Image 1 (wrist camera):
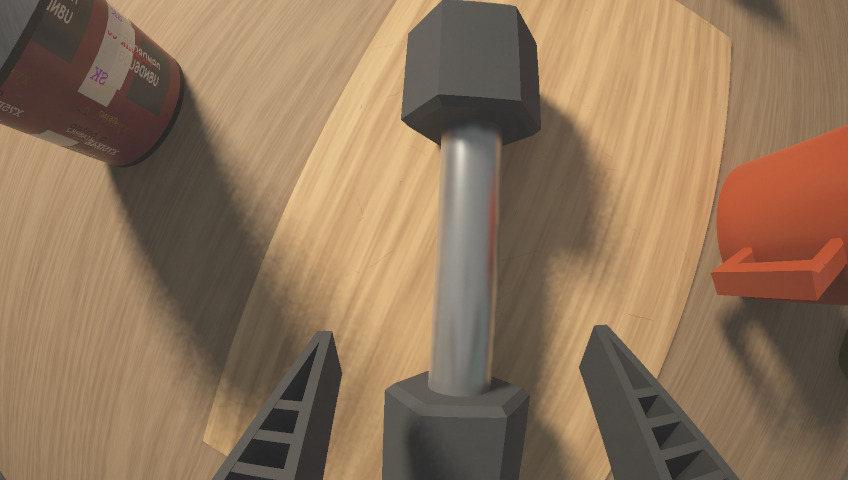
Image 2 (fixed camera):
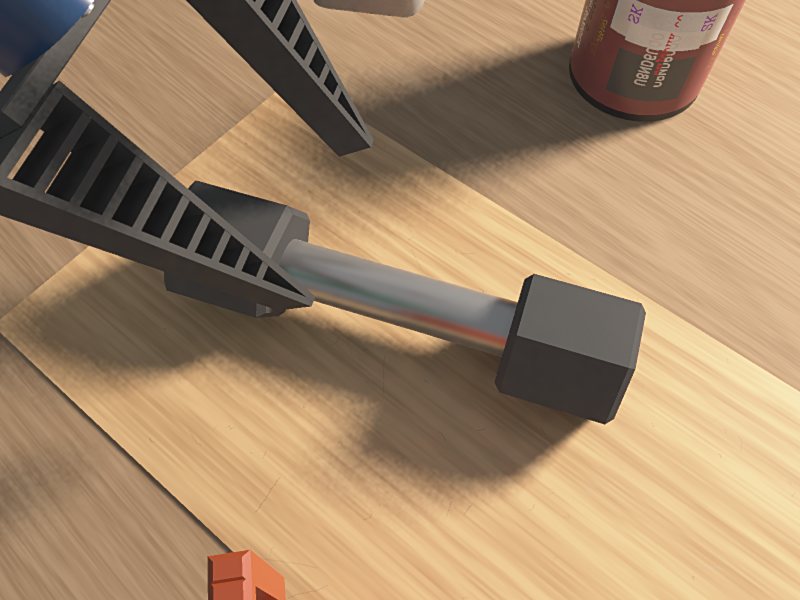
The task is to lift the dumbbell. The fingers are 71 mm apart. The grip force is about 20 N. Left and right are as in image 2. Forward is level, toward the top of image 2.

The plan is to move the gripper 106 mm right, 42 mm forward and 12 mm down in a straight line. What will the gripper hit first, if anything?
Nothing
